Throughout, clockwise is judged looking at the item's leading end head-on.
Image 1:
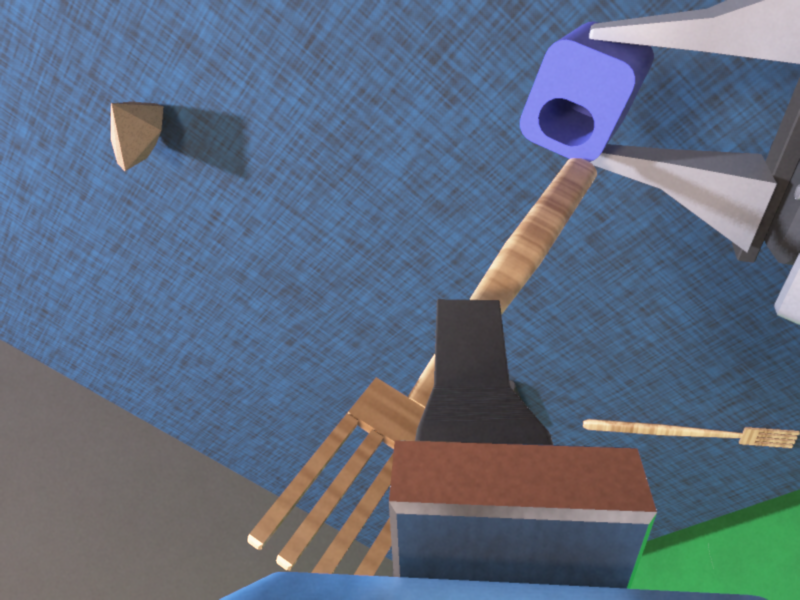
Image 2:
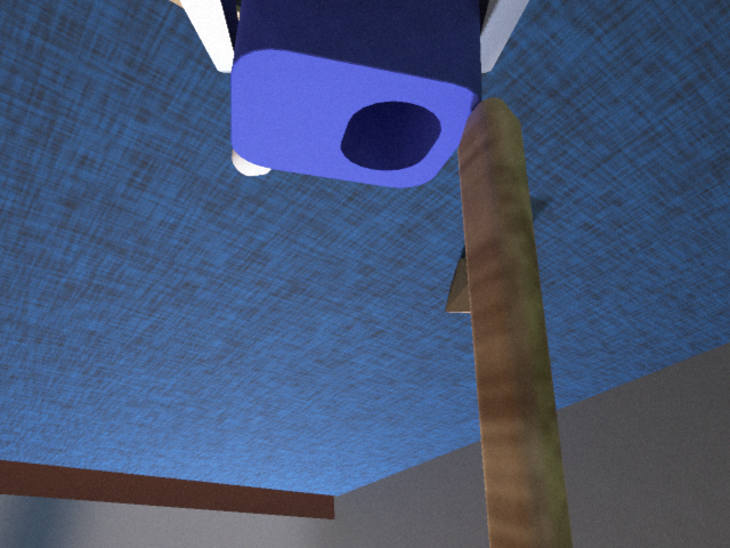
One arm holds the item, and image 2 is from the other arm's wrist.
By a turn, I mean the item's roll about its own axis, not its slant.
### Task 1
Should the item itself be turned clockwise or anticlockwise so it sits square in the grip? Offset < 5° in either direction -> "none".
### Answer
clockwise
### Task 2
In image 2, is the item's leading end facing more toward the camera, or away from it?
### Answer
away
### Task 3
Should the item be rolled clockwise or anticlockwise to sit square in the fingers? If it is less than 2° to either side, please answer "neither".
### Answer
clockwise
